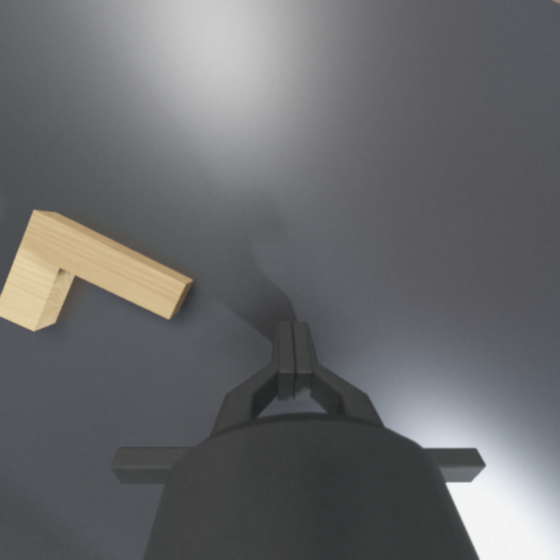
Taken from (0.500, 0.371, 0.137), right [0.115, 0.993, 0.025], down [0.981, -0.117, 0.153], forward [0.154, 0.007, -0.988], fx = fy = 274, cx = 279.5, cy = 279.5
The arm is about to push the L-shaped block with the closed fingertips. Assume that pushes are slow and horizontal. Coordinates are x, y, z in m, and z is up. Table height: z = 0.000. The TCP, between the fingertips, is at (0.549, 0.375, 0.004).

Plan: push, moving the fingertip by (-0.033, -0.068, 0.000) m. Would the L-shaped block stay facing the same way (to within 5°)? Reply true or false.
true
